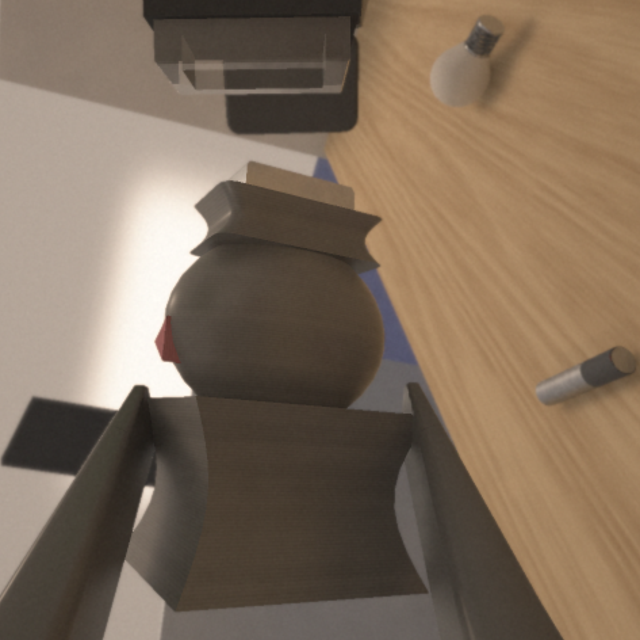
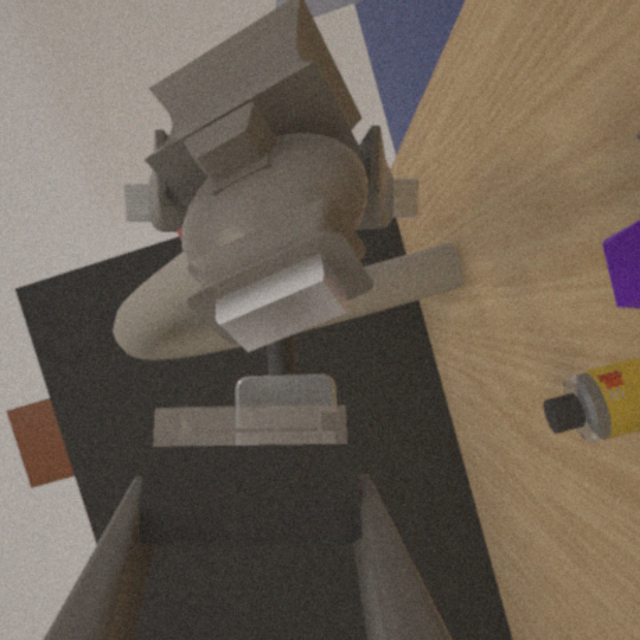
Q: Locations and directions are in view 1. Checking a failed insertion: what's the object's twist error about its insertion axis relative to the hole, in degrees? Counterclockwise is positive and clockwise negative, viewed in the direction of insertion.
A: -28°
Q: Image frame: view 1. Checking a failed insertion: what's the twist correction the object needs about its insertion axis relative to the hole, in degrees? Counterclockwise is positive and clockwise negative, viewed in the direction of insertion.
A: 28°
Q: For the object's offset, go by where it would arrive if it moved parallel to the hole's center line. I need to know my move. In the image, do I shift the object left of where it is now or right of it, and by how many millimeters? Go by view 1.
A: Left of it, 6.7 mm
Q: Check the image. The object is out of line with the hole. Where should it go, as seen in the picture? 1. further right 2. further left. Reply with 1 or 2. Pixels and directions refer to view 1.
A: 2
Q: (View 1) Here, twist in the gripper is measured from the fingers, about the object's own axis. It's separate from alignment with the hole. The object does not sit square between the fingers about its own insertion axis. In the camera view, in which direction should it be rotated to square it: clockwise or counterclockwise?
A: Counterclockwise
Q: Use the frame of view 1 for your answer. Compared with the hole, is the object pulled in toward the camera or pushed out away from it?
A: Pushed out
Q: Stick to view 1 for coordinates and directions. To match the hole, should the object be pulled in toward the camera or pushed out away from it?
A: Pulled in
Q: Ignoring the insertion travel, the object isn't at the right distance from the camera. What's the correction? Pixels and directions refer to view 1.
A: Bring it closer to the camera.
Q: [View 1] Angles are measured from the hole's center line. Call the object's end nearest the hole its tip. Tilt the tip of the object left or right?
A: Left
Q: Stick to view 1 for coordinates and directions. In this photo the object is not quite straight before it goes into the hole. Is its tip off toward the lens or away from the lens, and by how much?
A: Away from the lens, 16°
